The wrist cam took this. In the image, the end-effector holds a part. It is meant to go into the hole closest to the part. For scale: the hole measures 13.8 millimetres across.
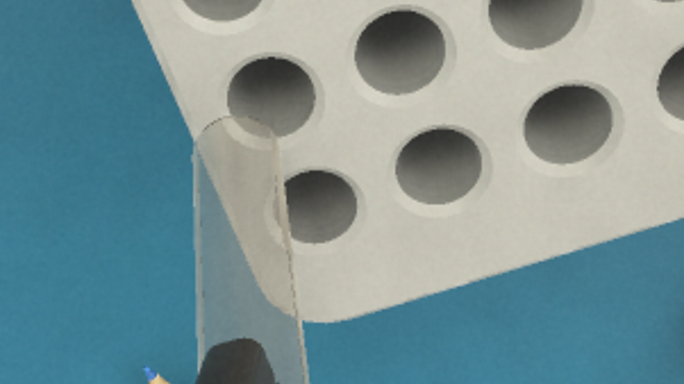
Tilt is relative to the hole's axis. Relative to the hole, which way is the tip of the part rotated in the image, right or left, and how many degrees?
Left, 2.9 degrees
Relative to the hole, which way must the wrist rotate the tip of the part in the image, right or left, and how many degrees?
Right, 2.9 degrees
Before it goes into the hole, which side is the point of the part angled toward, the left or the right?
It's angled toward the left.
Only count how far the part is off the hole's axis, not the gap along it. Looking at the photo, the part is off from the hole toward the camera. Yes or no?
No
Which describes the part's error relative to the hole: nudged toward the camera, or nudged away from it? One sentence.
It's nudged away from the camera.
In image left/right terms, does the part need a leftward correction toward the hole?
No
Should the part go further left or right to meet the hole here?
right
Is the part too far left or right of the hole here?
left
